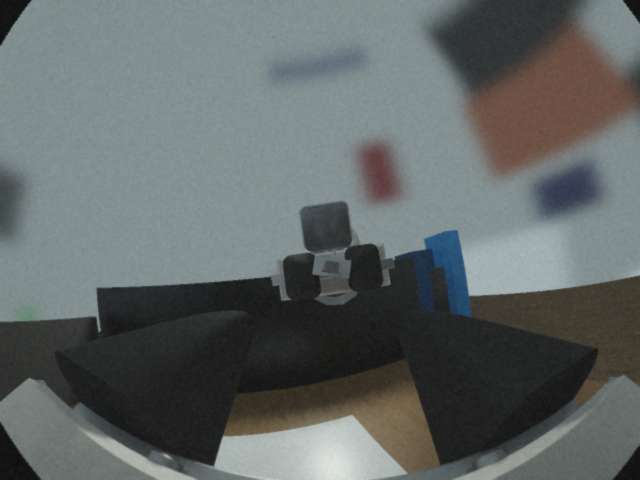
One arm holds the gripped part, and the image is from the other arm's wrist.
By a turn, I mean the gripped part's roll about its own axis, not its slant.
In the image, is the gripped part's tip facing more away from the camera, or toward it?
Toward
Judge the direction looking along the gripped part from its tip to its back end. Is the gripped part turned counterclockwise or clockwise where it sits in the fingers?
Clockwise
